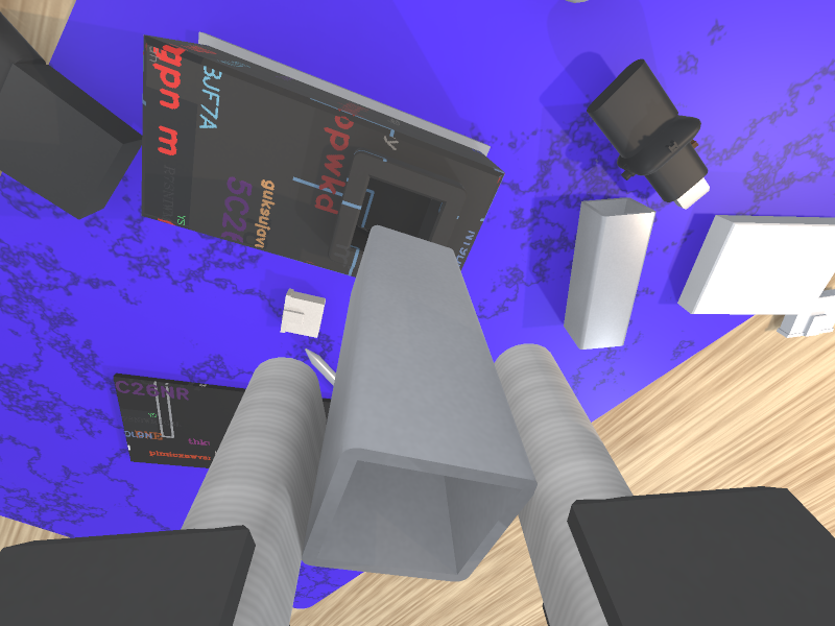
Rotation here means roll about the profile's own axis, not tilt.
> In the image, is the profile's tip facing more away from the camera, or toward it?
Away

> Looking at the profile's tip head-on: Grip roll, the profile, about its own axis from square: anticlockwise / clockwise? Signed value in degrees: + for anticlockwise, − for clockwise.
+21

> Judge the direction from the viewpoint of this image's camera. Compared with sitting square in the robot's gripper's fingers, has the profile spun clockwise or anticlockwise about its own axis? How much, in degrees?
Clockwise, 21 degrees
